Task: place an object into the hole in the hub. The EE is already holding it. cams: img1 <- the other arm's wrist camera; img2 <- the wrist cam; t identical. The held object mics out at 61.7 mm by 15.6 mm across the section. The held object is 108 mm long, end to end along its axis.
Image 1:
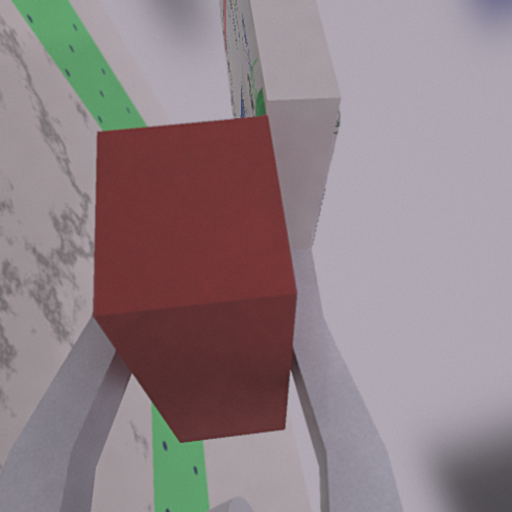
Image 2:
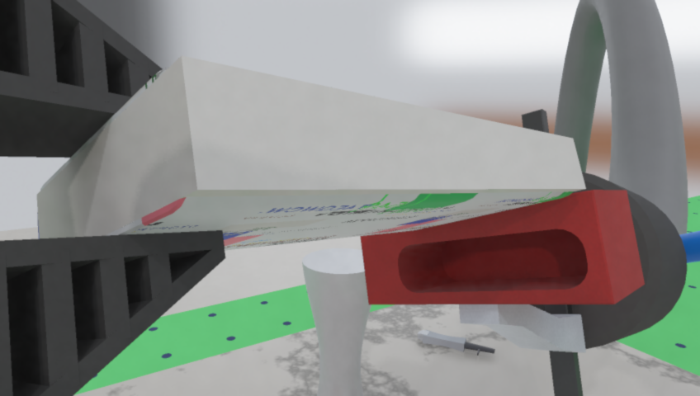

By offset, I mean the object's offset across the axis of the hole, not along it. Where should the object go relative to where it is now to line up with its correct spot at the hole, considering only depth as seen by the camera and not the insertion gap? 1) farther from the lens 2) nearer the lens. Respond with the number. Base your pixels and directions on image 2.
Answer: 1
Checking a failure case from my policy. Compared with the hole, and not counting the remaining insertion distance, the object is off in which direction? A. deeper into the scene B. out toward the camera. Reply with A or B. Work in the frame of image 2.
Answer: B
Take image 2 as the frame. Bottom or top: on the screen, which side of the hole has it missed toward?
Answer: top
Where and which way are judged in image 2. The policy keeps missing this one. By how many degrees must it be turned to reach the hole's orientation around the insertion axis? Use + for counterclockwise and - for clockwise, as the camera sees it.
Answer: -4°
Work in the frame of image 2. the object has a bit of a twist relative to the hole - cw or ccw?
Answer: ccw
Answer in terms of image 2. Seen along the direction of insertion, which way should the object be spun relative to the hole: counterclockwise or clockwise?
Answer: It should be spun clockwise.
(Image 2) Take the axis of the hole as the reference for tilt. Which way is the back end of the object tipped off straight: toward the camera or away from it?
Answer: The back end is tipped away from the camera.
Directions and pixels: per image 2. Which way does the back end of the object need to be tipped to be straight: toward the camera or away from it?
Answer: The back end needs to be tipped toward the camera.
